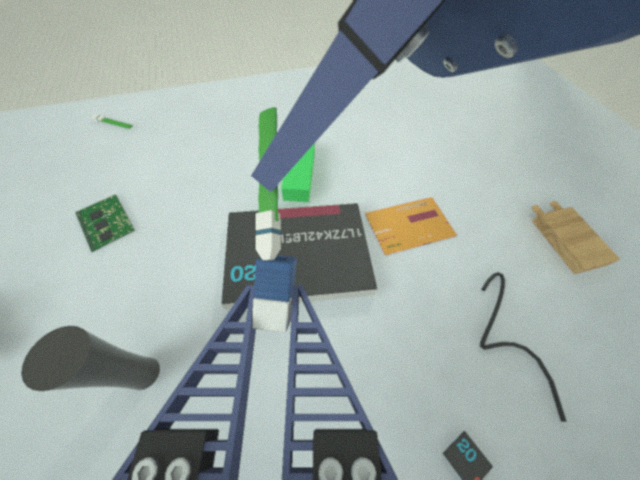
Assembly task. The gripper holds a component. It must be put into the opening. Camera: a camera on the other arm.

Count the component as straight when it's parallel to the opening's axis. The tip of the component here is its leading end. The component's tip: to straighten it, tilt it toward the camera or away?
Away, by 20.5°.
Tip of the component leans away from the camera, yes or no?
No
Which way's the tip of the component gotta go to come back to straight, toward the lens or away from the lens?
Away
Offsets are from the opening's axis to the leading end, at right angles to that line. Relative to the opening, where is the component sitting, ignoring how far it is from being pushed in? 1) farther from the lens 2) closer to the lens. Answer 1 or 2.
2
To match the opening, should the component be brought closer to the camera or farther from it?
Farther
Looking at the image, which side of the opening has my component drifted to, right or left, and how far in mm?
Left, 2.8 mm
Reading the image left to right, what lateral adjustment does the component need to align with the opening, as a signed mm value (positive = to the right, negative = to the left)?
+2.8 mm
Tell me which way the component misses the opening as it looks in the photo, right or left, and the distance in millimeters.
Left, 2.8 millimeters
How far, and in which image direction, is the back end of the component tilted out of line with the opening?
4.2° to the left
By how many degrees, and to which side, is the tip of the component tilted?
4.2° to the right
